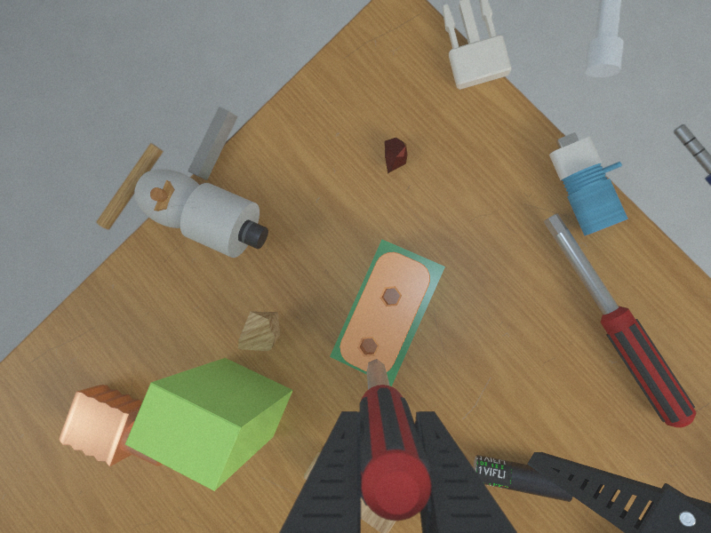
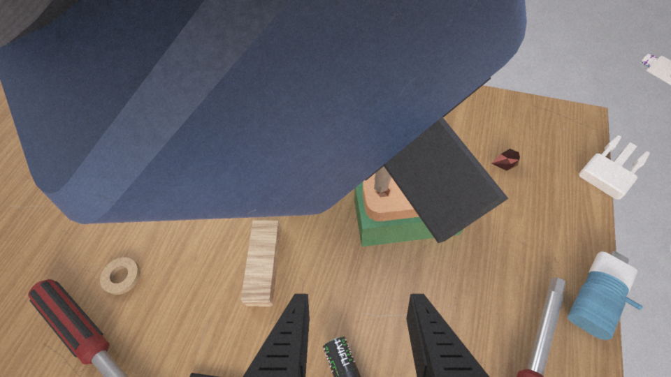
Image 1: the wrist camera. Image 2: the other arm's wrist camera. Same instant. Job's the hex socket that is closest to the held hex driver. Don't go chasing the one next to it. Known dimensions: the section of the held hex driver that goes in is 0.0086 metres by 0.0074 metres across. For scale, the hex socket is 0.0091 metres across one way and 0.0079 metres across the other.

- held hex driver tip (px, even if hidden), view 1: x=375, y=367
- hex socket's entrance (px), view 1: x=368, y=346
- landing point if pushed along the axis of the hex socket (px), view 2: x=378, y=203
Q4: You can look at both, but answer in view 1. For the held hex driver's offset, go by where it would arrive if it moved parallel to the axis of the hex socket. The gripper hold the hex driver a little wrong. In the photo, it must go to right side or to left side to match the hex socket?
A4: Left side
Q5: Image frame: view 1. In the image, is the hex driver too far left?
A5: No
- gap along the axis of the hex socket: 19.9 mm
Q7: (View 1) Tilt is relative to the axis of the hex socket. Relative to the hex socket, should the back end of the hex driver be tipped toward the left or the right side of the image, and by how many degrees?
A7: Toward the left side, 9 degrees
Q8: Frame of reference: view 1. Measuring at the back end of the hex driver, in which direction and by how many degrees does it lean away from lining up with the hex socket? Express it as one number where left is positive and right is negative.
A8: -9°
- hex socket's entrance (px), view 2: x=383, y=190
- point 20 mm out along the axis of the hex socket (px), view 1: x=362, y=351
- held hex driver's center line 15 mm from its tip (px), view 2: x=383, y=175
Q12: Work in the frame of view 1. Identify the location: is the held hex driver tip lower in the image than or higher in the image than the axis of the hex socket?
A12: lower
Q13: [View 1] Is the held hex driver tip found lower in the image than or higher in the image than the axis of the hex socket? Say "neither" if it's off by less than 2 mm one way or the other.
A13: lower
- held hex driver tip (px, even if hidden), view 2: x=380, y=186
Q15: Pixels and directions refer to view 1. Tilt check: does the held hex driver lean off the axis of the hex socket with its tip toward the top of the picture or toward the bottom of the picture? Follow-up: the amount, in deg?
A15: 4° up
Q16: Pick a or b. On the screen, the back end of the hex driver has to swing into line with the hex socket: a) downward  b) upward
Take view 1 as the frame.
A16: b
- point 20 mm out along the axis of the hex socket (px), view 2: x=385, y=172
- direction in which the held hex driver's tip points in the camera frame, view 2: [0.02, 0.36, 0.93]
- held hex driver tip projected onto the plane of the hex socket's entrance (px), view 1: x=380, y=361
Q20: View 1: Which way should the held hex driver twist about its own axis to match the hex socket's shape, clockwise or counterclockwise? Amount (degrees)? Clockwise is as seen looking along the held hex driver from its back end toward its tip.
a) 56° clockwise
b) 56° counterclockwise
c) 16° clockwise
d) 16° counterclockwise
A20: c
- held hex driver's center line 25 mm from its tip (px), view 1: x=377, y=381
